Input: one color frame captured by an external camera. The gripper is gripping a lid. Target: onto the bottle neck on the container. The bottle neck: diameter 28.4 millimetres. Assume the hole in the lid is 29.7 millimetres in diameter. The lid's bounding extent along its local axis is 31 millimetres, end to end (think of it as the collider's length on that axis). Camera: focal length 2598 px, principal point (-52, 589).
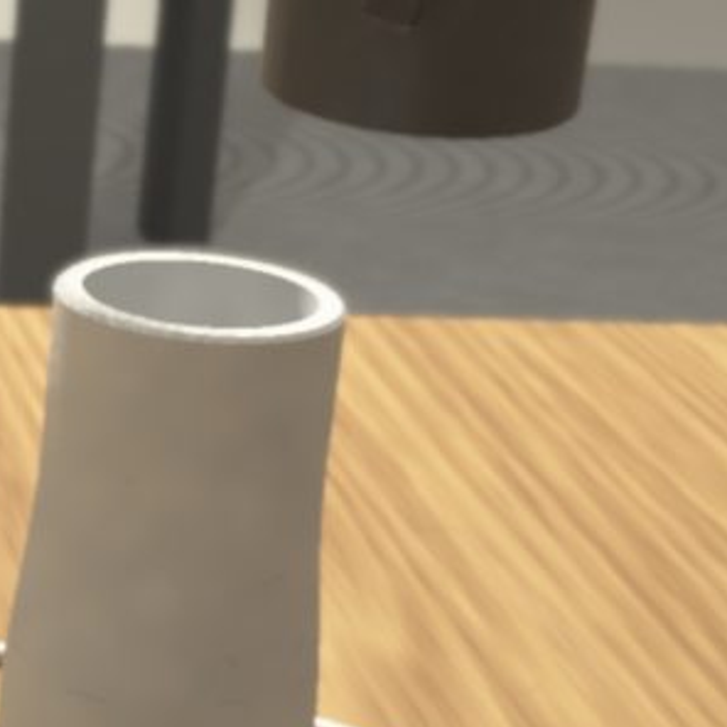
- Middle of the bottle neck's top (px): (200, 292)
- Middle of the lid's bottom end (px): (417, 92)
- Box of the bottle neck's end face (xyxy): [60, 253, 340, 335]
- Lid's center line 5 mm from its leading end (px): (423, 46)
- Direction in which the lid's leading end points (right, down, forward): [-0.05, 0.89, 0.46]
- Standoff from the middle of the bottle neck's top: 13.8 mm
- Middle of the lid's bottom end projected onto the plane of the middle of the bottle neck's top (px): (400, 217)

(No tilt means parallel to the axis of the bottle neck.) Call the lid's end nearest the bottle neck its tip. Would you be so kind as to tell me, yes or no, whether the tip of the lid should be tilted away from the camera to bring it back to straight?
No

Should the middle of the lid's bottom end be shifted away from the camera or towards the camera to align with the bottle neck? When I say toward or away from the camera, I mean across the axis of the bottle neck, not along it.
Towards

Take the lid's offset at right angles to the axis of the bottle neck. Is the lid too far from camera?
Yes

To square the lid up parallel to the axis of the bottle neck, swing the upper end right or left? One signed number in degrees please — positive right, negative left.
0

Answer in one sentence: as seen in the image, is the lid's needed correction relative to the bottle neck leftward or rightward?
Its needed correction is leftward.

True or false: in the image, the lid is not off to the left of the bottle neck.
True
